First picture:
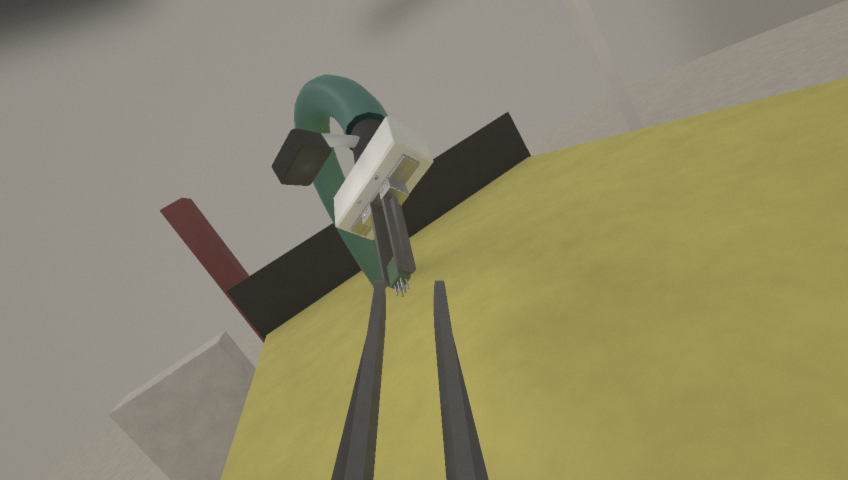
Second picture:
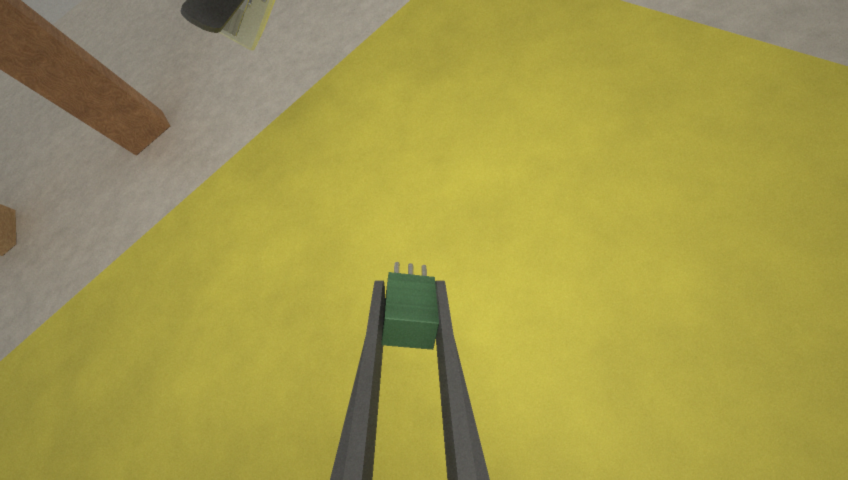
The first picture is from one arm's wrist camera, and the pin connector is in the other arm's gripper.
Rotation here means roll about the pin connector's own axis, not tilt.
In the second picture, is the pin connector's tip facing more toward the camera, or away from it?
away

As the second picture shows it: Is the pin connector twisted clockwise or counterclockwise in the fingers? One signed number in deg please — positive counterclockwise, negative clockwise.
-8
